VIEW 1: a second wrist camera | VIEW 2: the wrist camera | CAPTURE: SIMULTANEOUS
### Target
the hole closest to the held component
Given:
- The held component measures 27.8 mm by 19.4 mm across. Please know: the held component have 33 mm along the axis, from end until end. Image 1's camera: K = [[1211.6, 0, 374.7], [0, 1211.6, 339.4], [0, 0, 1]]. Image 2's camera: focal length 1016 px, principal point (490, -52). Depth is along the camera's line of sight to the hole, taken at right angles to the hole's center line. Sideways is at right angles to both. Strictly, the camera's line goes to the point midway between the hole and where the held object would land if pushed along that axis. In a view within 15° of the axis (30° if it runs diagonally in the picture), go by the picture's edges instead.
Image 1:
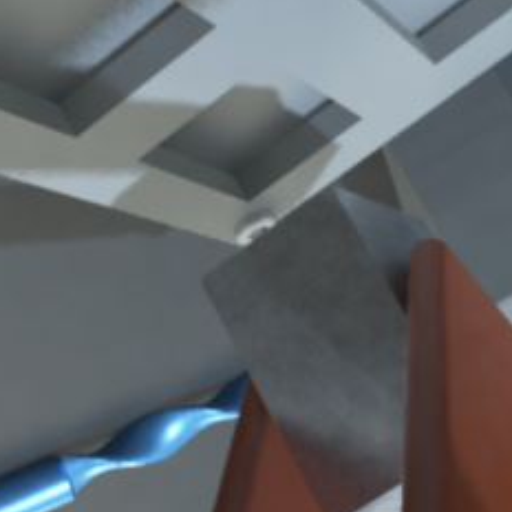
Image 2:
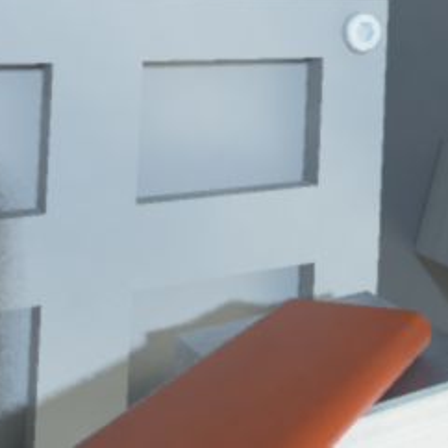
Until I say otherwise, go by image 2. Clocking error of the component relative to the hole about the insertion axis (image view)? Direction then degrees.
CCW 2.4 deg
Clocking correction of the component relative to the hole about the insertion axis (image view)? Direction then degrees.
CW 2.4 deg
